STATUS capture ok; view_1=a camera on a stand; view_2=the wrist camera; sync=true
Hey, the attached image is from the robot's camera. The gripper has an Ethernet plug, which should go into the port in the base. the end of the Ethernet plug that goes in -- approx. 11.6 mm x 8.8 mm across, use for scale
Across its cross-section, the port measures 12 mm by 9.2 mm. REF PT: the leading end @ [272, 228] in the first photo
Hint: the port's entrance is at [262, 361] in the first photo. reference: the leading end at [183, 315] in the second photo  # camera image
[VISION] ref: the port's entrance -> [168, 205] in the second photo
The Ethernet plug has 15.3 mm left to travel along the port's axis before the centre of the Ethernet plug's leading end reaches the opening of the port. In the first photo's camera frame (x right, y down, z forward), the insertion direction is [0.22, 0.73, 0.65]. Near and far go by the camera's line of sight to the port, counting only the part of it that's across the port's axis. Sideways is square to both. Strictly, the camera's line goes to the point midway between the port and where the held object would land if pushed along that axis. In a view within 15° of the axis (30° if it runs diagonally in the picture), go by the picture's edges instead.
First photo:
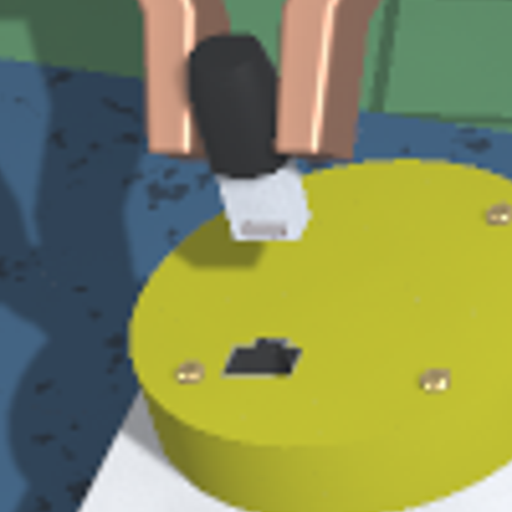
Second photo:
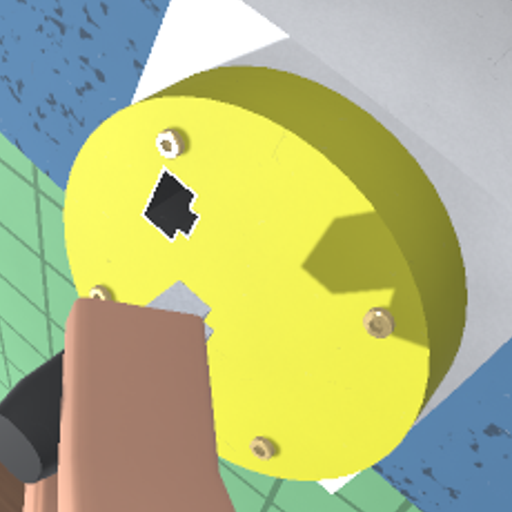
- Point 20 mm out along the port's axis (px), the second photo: [89, 257]
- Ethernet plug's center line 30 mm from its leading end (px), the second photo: [44, 424]
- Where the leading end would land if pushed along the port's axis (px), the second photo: [239, 269]

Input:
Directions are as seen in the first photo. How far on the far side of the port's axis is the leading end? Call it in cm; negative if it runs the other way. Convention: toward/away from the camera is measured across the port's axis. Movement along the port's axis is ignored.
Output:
1.45

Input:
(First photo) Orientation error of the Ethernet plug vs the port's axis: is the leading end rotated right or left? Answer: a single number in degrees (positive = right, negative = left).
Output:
0
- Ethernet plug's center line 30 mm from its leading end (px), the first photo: [232, 82]
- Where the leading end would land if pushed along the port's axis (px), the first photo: [292, 299]
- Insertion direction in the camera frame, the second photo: [0.66, -0.37, 0.65]
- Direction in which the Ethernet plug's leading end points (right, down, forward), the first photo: [0.22, 0.73, 0.65]
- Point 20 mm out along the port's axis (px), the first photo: [235, 268]

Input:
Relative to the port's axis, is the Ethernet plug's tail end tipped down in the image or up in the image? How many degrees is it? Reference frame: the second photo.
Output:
0°
